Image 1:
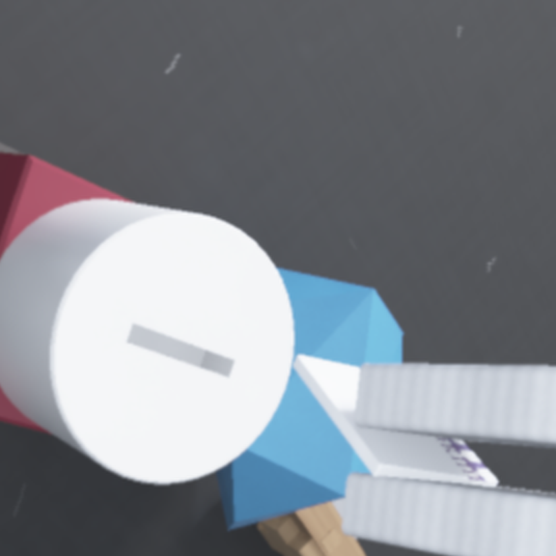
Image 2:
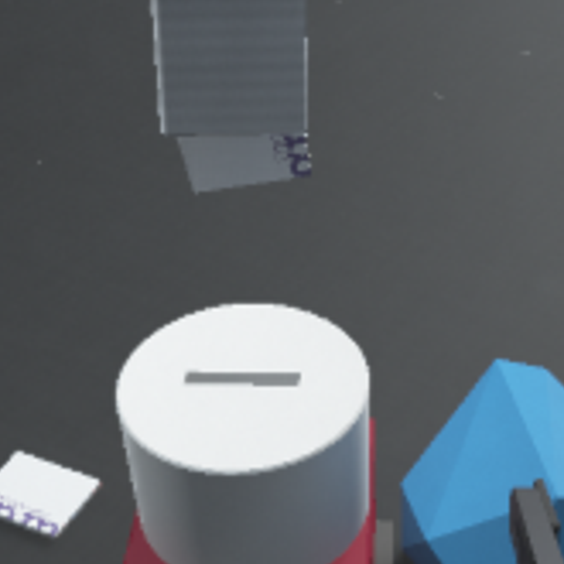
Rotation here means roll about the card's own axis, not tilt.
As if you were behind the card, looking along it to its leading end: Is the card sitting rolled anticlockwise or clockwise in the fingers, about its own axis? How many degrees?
3 degrees clockwise
